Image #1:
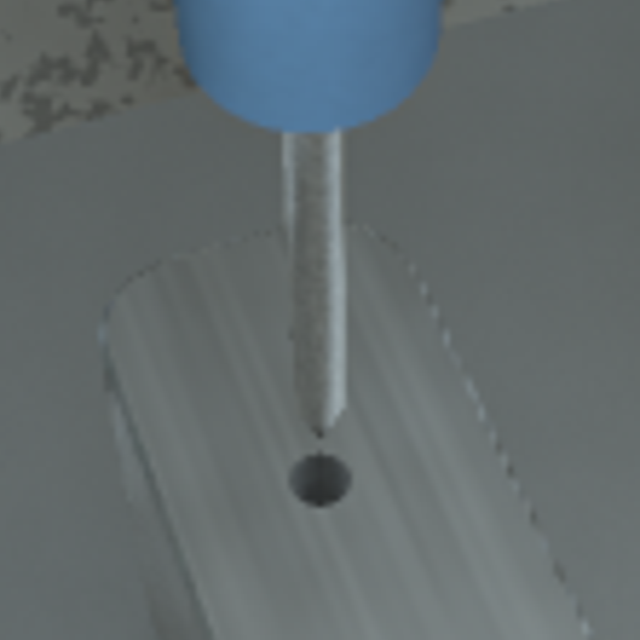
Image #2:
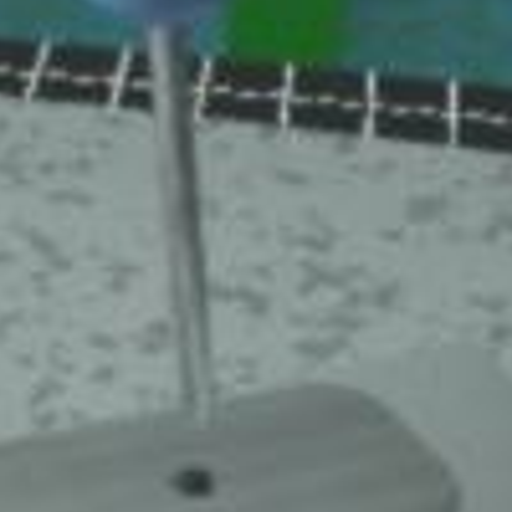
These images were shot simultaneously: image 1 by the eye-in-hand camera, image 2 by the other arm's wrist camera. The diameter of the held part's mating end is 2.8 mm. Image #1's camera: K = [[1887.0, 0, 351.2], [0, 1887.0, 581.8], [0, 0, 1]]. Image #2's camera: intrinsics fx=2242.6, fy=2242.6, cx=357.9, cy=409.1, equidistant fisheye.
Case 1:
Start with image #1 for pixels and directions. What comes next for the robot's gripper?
Swing the held part's top 8° away from the camera, pivoting on its lower end. Then push it straight in.
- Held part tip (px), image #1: (319, 435)
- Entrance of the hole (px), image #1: (320, 479)
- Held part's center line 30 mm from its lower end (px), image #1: (312, 150)
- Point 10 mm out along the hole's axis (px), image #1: (318, 387)
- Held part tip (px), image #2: (200, 435)
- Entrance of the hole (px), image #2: (194, 482)
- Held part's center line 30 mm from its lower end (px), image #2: (171, 95)
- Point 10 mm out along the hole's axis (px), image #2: (201, 378)
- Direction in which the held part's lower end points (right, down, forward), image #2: [0.03, 0.82, 0.57]
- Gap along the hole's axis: 5 mm
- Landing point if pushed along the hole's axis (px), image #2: (197, 482)
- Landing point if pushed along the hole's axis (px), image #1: (320, 476)
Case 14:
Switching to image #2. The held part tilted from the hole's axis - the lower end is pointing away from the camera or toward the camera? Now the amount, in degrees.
Away, 1°
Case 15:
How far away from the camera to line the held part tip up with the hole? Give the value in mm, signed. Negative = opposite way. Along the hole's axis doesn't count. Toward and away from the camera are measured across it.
0
